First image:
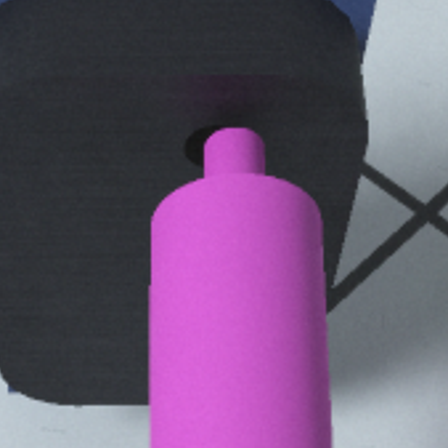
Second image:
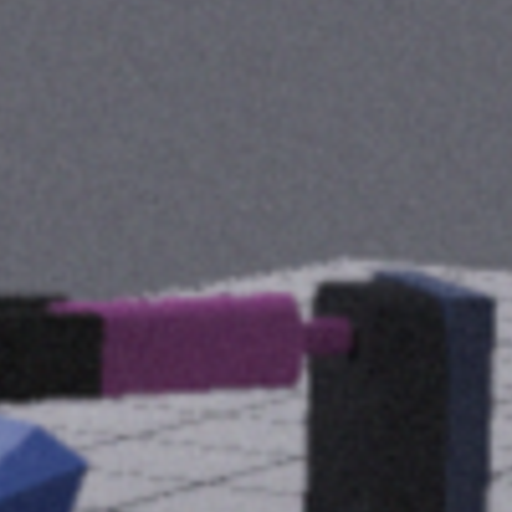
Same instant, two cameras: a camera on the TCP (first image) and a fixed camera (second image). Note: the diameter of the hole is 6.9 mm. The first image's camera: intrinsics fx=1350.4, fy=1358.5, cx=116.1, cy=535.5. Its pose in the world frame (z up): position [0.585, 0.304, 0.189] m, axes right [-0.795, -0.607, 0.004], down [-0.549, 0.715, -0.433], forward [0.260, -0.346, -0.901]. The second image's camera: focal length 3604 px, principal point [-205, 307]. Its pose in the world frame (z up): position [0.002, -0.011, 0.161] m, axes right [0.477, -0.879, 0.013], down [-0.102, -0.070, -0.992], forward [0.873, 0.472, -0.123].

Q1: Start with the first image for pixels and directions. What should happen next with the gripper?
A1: Swing the gripped part's back end 2.7° toward the camera, pivoting on its leading end. Shift the gripped part 2 mm left and 2 mm away from the camera. Then push it straight in.
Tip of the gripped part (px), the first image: [233, 146]
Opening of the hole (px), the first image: [214, 147]
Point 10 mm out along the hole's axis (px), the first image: [218, 219]
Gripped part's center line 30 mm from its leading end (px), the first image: [239, 389]
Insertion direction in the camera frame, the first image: [-0.01, -0.90, 0.43]
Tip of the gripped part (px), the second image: [346, 336]
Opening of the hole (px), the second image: [353, 347]
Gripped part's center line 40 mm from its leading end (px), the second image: [136, 348]
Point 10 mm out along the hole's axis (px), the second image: [301, 348]
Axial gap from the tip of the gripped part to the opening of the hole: 2 mm
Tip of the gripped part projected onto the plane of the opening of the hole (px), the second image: [356, 336]
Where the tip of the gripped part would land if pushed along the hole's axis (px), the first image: [233, 132]
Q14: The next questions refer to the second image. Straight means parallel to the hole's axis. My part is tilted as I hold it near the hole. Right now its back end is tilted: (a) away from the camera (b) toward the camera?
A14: a
